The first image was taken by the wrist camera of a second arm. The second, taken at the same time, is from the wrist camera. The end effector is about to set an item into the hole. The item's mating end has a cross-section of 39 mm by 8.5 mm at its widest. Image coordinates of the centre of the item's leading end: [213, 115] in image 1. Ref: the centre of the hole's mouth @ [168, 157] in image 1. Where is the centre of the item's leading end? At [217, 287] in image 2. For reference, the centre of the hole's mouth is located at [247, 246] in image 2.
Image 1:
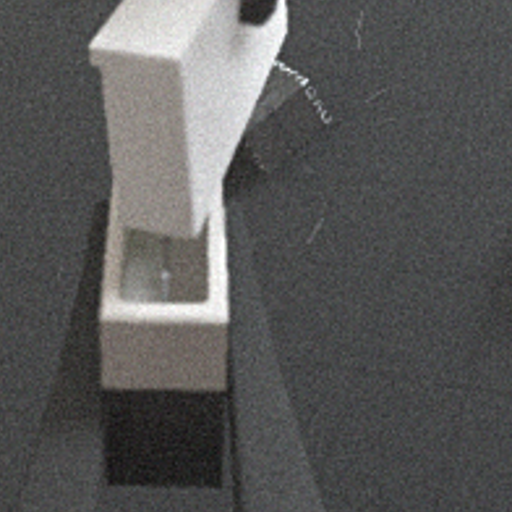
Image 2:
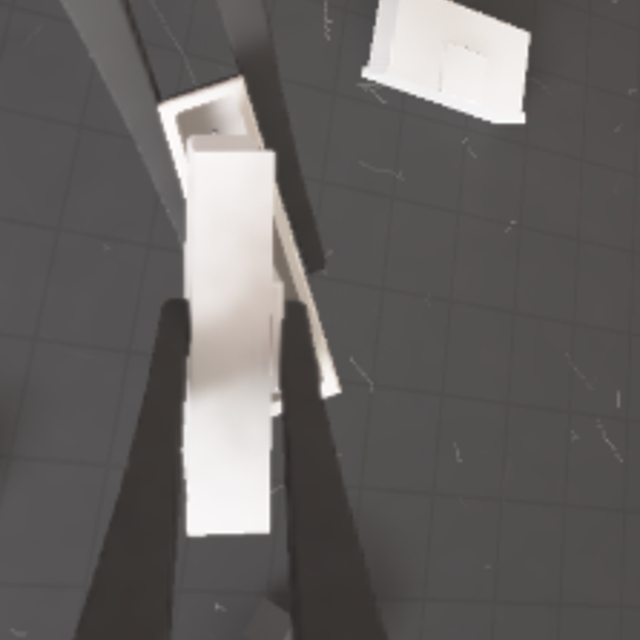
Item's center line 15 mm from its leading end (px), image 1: [205, 1]
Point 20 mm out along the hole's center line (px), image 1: [167, 10]
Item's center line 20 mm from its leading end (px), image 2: [230, 335]
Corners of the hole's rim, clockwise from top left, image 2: [172, 113], [234, 92], [326, 384], [261, 407]
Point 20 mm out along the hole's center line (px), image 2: [249, 278]
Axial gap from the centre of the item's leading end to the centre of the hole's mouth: 3.5 mm
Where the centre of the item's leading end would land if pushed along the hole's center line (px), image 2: [217, 281]
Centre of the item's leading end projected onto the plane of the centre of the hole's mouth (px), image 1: [212, 139]
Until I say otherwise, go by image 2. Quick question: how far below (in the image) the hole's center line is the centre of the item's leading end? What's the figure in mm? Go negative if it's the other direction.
+4.5
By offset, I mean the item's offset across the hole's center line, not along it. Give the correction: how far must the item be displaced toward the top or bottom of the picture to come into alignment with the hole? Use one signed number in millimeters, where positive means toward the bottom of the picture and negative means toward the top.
-4.5 mm
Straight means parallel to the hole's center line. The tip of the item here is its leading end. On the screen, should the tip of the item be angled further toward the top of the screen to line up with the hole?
No
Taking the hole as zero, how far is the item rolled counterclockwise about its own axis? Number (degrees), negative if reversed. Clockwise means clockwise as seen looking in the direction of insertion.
-19
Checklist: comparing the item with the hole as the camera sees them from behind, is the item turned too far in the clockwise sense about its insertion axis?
Yes
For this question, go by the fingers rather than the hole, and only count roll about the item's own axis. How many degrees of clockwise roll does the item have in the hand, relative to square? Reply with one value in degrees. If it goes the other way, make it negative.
0
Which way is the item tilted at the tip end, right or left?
Left
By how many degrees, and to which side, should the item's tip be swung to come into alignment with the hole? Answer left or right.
5 degrees, right
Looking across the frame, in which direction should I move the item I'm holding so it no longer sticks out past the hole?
To the right.
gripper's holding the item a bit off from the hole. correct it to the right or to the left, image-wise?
to the right
